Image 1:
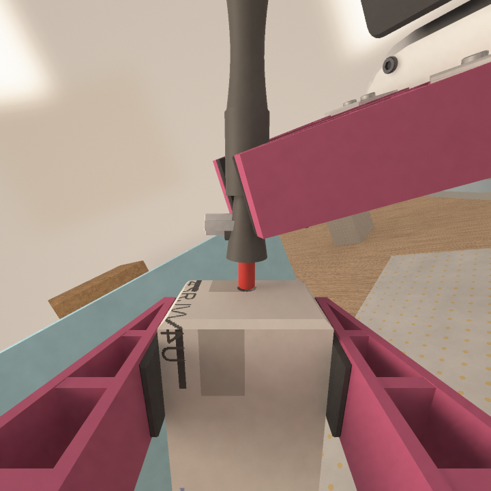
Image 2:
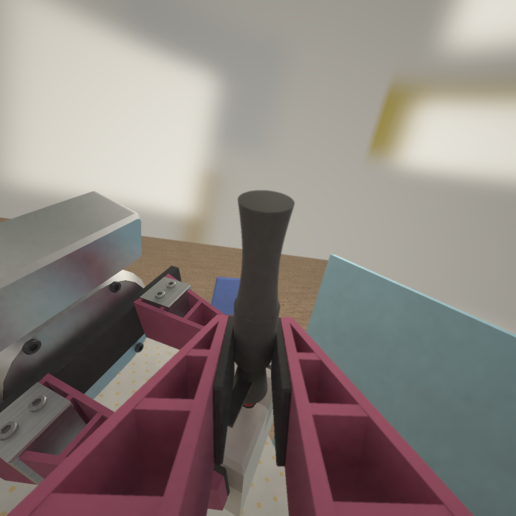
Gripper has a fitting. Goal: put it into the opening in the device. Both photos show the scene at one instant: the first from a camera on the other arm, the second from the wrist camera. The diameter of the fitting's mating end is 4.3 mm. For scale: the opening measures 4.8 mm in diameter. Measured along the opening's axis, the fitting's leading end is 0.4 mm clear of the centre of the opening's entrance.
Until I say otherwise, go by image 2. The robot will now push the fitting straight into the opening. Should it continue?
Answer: Yes. It's lined up and straight, so guide it straight in.
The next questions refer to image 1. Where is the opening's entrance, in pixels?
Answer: [246, 287]
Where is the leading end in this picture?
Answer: [246, 286]
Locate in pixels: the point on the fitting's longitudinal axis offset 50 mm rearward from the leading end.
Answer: [247, 68]
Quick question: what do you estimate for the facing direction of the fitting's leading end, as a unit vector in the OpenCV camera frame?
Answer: [0.00, 0.97, 0.23]
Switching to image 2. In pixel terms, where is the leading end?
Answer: [248, 399]
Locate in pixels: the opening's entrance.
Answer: [248, 400]
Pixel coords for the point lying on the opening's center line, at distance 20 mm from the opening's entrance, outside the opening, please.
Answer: [252, 362]
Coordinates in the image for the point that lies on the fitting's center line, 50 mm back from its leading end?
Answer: [259, 273]
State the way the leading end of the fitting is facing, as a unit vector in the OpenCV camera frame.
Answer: [-0.06, 0.82, 0.57]
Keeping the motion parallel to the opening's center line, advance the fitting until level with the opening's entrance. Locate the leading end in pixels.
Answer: [248, 400]
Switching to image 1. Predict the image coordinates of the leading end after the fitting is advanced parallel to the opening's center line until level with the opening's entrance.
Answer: [246, 287]
